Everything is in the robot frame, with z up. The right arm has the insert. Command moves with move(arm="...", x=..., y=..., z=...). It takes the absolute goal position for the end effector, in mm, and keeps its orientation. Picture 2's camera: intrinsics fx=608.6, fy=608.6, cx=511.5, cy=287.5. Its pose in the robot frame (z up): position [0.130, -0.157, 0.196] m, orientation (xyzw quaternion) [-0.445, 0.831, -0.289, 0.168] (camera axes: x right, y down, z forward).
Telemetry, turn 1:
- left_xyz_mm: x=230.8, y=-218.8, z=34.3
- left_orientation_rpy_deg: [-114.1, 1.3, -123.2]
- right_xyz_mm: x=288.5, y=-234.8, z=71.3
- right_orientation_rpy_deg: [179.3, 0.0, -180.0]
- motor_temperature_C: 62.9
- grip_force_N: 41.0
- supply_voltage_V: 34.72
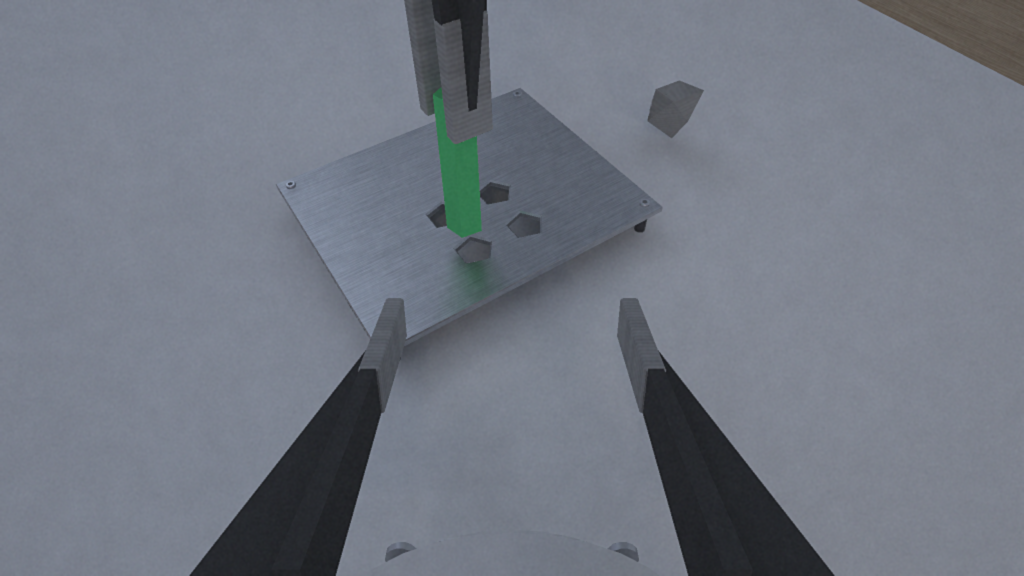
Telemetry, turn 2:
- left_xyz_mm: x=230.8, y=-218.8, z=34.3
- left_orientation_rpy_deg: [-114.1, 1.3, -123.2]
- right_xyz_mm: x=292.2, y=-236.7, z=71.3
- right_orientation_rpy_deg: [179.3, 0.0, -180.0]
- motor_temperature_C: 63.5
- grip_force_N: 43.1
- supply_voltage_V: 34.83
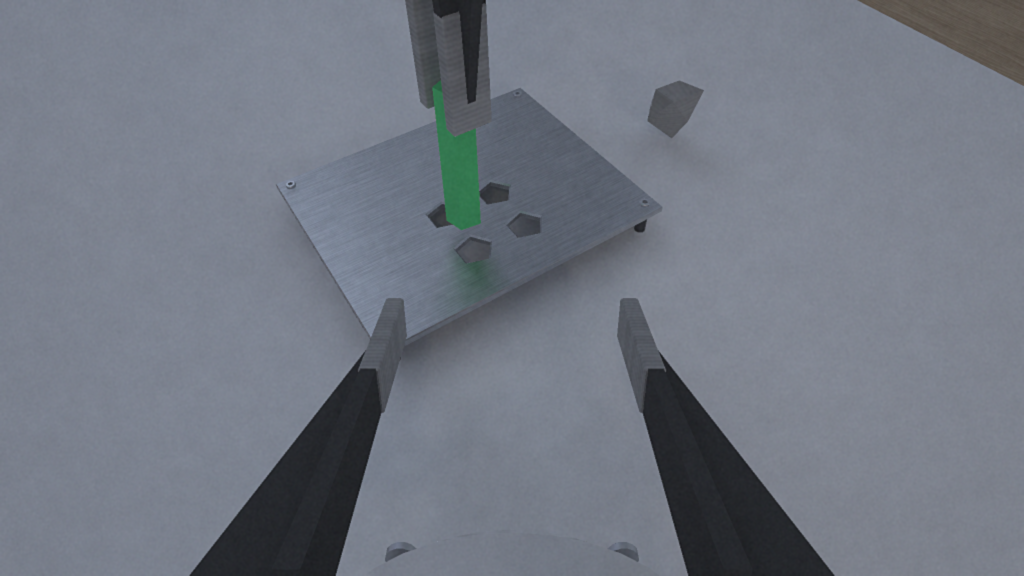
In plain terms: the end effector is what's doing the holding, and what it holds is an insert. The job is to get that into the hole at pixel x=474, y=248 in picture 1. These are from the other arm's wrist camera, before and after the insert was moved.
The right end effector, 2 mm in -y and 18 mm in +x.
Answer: move(arm="right", x=310.2, y=-238.7, z=71.3)
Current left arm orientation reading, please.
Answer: [-114.1, 1.3, -123.2]
